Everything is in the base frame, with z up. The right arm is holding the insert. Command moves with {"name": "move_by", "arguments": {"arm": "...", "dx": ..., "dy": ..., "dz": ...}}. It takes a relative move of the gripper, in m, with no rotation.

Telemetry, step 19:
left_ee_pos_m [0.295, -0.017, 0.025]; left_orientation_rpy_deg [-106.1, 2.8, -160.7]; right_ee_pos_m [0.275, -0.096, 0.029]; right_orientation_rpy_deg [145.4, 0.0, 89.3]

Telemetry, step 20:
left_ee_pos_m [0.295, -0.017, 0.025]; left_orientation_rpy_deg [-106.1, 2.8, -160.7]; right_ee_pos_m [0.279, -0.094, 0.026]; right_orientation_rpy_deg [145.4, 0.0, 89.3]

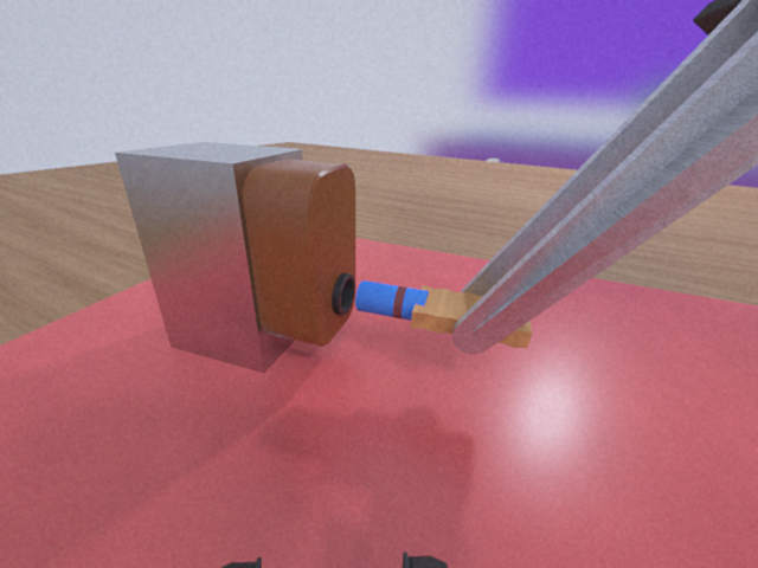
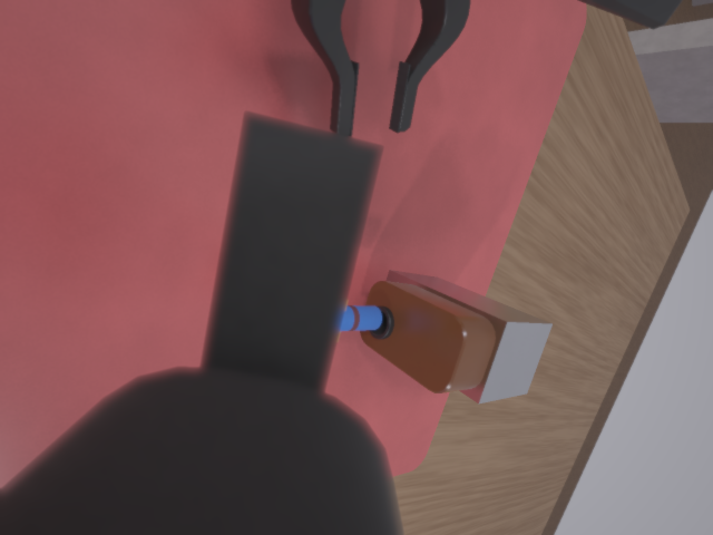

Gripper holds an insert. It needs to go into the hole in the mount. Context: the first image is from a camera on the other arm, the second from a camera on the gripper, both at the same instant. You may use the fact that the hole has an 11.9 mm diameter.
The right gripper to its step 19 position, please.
{"name": "move_by", "arguments": {"arm": "right", "dx": -0.004, "dy": -0.002, "dz": 0.003}}
